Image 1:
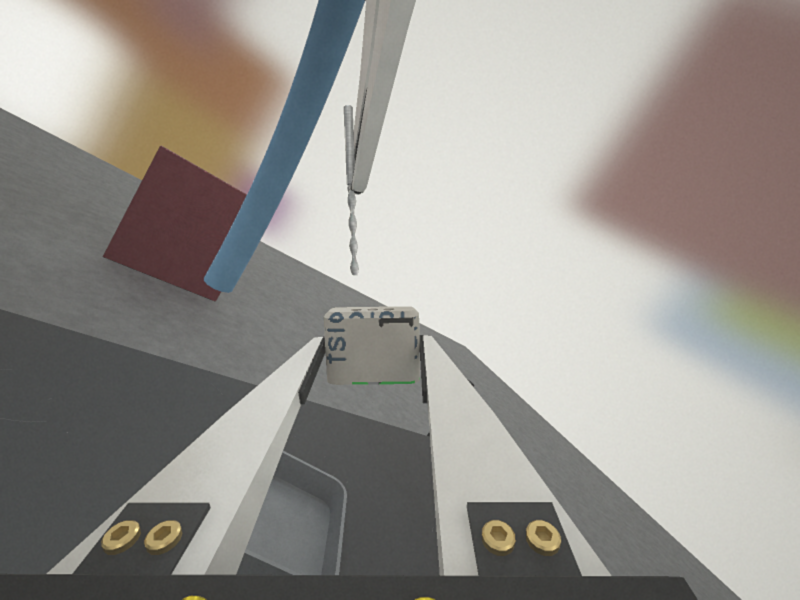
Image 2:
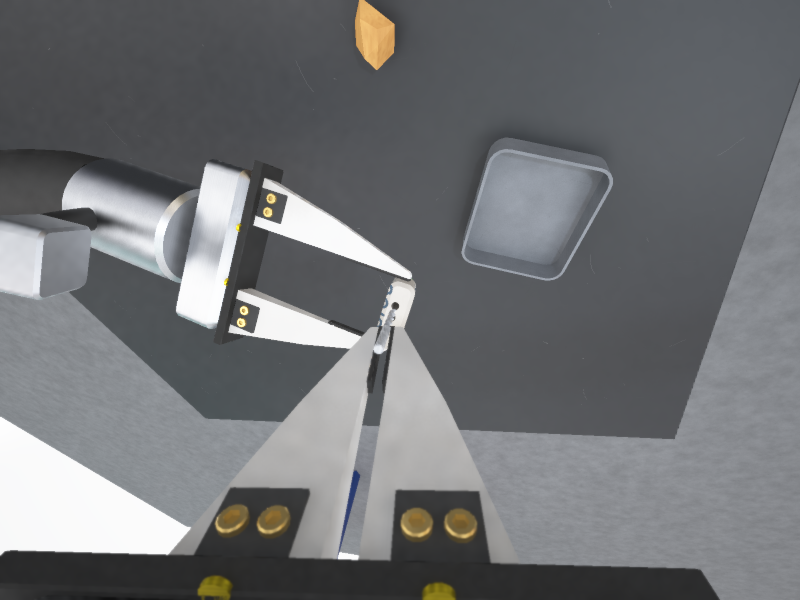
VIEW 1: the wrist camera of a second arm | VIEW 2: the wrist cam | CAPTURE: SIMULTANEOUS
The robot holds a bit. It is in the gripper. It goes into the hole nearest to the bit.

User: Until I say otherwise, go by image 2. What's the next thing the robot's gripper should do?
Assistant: It's lined up and straight, so push it straight in.
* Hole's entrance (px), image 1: (356, 309)
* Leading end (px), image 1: (354, 275)
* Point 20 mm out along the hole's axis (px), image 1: (354, 259)
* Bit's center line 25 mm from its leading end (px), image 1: (352, 209)
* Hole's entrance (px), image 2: (395, 306)
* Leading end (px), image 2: (393, 311)
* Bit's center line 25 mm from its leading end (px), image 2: (388, 323)
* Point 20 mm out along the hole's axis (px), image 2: (392, 314)
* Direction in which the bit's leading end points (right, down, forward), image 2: [0.06, -0.18, 0.98]
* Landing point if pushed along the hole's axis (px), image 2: (395, 305)
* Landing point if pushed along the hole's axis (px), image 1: (356, 309)
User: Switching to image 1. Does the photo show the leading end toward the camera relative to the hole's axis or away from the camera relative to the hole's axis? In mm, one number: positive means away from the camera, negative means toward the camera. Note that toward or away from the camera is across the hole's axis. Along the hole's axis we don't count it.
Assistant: 0.0
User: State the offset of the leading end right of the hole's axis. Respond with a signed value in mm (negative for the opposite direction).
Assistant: -0.1
